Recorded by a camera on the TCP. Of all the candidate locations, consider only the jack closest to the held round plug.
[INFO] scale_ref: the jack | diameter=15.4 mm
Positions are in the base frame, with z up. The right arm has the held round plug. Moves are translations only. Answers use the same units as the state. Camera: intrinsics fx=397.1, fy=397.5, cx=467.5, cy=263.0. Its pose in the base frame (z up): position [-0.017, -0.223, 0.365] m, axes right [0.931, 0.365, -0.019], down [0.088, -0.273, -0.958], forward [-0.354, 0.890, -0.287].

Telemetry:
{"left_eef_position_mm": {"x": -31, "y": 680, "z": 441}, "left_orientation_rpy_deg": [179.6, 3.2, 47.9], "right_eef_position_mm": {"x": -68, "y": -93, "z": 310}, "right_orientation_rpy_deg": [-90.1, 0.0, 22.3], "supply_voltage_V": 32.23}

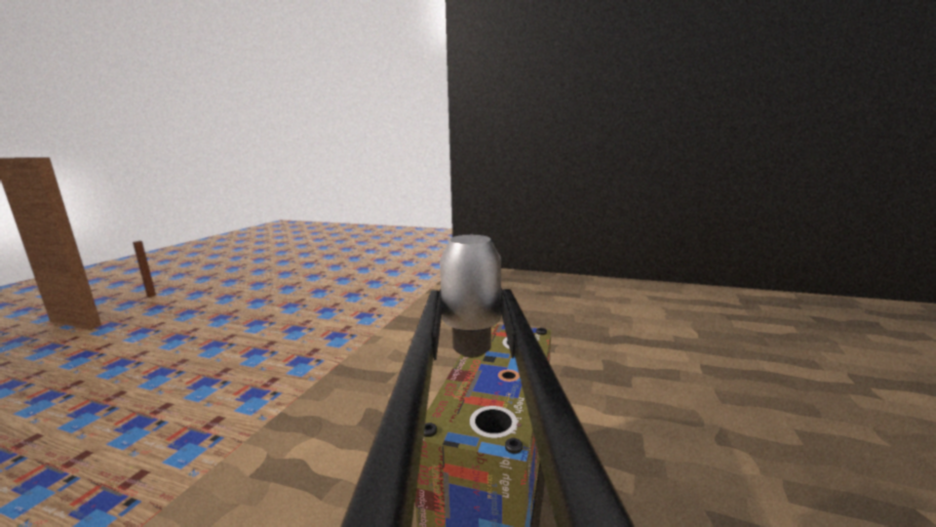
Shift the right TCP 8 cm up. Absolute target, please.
{"x": -68, "y": -93, "z": 390}

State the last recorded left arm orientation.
[179.6, 3.2, 47.9]
